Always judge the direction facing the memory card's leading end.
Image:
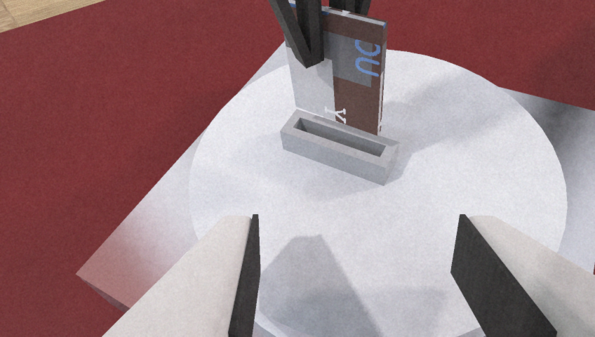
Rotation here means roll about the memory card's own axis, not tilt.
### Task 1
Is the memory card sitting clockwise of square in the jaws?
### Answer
Yes
